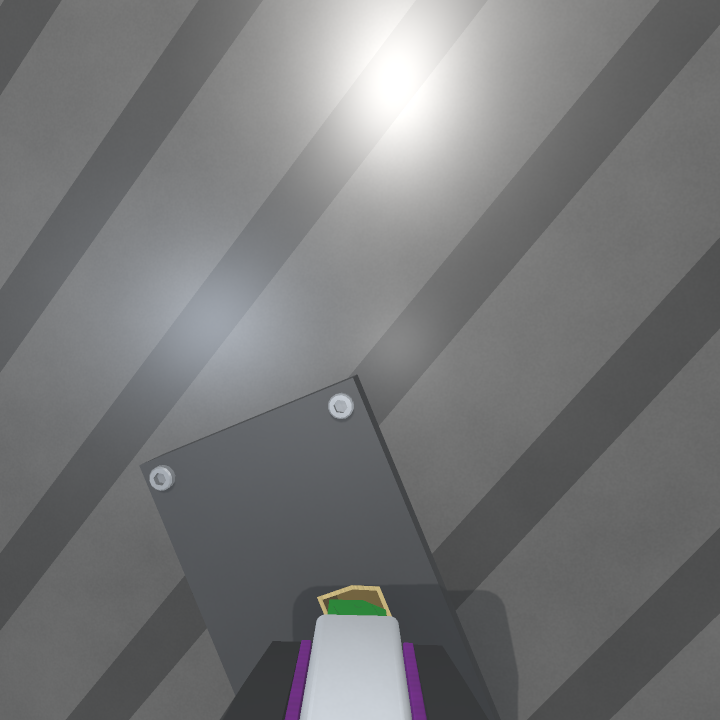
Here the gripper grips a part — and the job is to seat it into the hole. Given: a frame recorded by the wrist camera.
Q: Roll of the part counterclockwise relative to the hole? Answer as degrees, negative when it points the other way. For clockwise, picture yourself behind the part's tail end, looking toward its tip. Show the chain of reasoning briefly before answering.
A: Across its tip, its midline runs from [329, 628] to [385, 630]
Matched to the hole, that would run from [331, 639] to [383, 618]
So it's rolled about 23° clockwise
So: -23

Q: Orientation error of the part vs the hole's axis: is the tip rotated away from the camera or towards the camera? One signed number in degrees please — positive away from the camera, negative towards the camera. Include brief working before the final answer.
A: If it were straight, the part would be seen about 37° from end-on
It's seen about 34° from end-on
Its tail end leans 37 - 34 = 3° towards the camera, so its tip points away from the camera
So: 3

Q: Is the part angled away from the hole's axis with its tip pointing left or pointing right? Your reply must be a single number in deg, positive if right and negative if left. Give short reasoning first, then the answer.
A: Tip at [357, 629]
20 mm back along its center line: [356, 695]
If it were straight, that would be at [347, 699]
The difference has a component of 8.3 px right
At about 4.95 px/mm, that's 8.3 / 4.95 = 1.7 mm
Its tail end leans asin(1.7 / 20) = 5° that way, so its tip points left
So: -5
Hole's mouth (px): [358, 618]
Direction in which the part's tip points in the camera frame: [0.02, -0.01, 1.00]

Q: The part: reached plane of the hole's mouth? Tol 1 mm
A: No
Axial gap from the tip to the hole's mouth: 4.2 mm
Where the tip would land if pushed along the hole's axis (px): [358, 618]
